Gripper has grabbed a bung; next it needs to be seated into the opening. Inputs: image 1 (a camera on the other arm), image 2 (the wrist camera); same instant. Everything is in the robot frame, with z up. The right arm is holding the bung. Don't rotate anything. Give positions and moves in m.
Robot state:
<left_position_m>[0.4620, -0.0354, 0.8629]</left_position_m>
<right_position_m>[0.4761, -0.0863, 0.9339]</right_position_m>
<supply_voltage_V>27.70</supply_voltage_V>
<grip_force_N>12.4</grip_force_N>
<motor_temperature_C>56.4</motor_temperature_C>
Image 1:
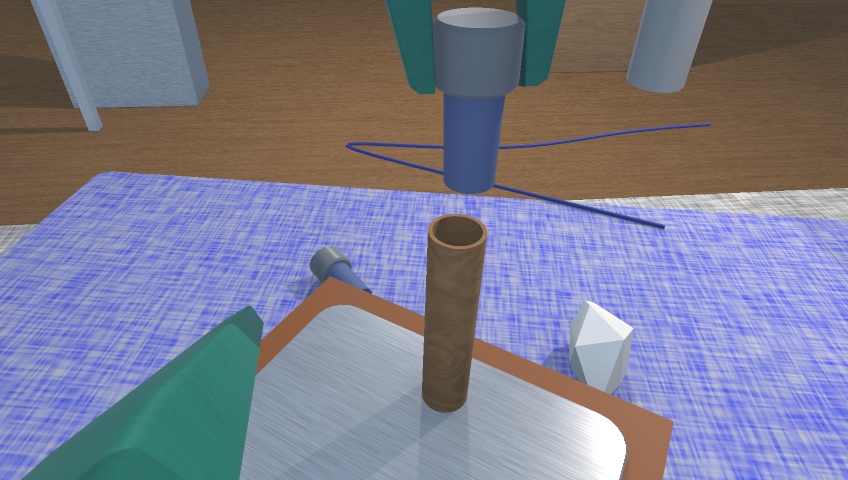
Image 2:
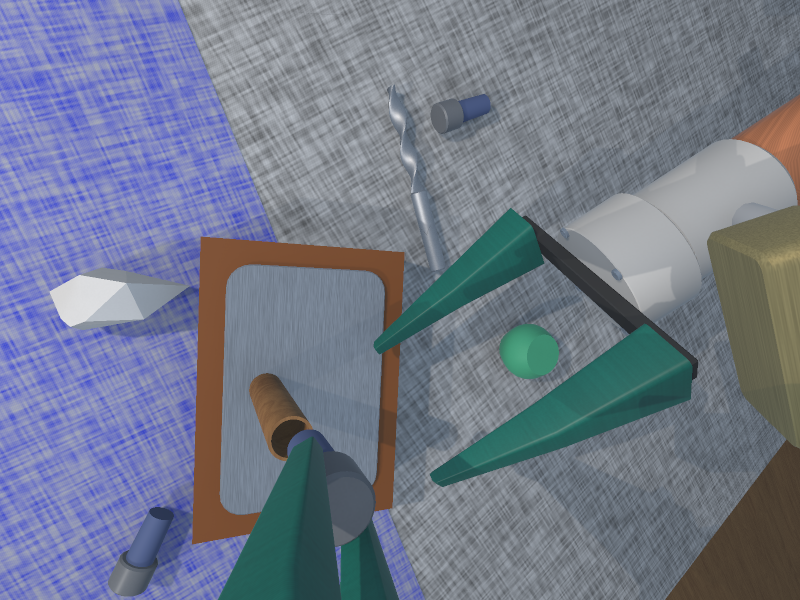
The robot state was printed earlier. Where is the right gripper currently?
[0.4761, -0.0863, 0.9339]
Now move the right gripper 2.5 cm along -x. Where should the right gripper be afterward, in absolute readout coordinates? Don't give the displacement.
[0.4511, -0.0863, 0.9339]
